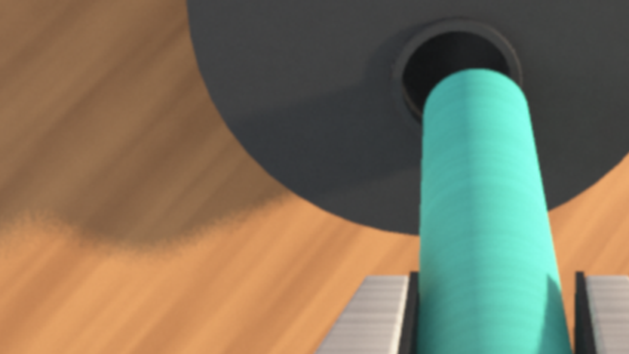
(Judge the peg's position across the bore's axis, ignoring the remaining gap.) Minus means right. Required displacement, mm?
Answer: 2.2 mm
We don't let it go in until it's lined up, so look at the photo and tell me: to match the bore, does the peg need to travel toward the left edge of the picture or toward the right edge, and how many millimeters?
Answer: Toward the left edge, 2.2 mm
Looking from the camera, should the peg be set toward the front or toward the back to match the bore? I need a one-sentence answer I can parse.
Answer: It should be set toward the front.
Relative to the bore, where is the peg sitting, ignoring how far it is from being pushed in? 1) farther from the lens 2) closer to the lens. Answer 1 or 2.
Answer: 1
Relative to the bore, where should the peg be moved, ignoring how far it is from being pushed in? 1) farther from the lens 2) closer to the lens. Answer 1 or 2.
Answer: 2
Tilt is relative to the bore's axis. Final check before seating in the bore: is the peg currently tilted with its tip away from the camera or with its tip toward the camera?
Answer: It is tilted with its tip 8° toward the camera.
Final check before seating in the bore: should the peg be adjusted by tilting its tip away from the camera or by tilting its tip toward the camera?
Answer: It should be adjusted by tilting its tip 8° away from the camera.
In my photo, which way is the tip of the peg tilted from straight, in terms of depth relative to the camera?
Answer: Toward the camera
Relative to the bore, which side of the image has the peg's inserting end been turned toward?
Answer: Right
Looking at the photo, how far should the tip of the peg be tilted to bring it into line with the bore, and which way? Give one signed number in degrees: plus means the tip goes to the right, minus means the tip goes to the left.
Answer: -5°
